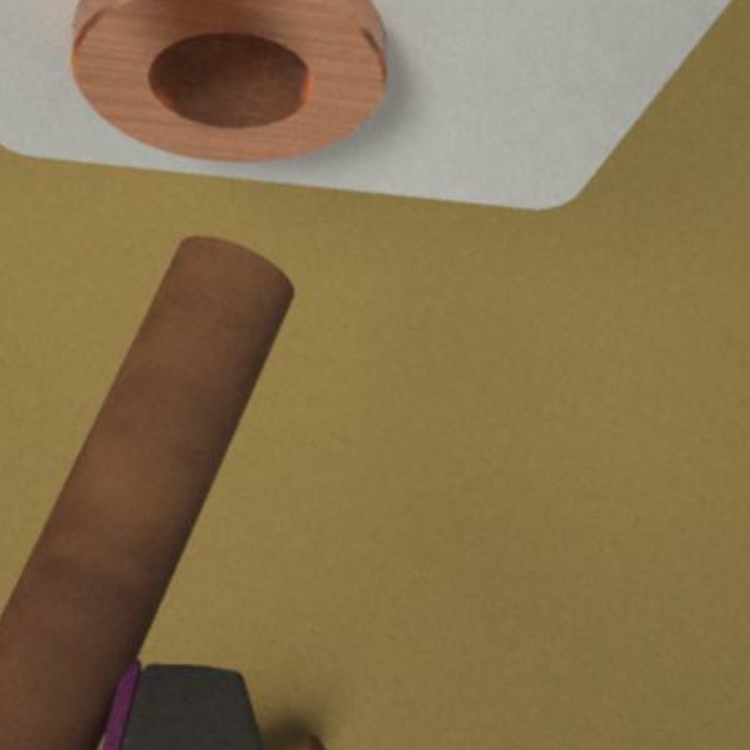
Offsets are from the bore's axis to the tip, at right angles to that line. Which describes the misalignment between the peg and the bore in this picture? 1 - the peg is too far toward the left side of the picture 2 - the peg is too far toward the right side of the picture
2
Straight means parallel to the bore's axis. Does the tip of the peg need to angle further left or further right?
Further left
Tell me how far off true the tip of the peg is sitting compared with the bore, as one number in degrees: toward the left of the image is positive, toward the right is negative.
-22°
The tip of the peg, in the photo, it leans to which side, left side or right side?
right
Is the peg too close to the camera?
No.
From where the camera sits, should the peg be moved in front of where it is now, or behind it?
in front
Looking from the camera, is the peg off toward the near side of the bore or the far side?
Far side
